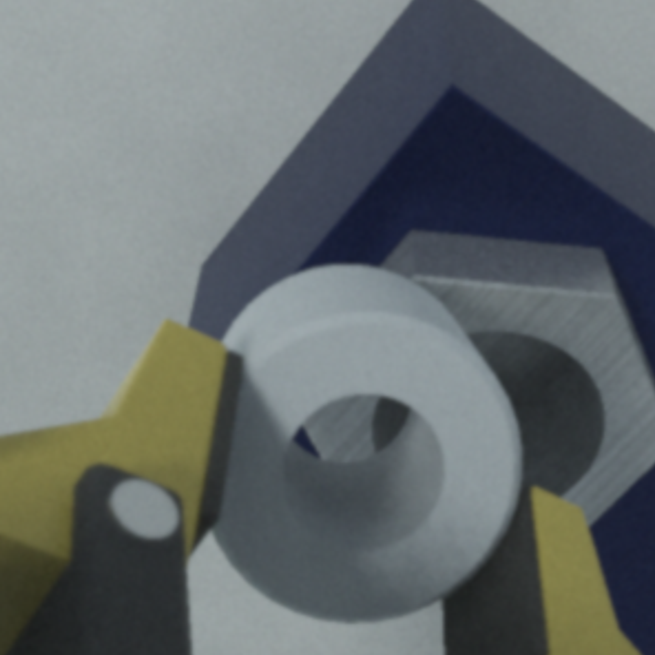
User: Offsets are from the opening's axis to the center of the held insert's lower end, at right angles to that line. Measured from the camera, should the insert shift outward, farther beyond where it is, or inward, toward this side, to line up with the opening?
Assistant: Outward

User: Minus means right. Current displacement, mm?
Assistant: 15.1 mm

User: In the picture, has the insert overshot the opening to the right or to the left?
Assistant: It has overshot to the left.

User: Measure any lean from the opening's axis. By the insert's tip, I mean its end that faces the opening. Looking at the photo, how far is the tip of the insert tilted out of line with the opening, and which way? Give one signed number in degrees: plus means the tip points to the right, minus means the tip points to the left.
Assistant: -6°

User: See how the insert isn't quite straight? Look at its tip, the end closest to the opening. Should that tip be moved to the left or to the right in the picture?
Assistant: Right

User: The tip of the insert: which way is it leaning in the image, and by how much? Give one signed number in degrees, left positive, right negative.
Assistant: 6°

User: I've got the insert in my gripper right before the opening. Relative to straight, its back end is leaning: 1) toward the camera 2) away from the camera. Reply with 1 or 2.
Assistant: 1

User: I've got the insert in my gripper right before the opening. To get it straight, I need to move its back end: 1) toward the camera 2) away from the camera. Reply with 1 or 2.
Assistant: 2
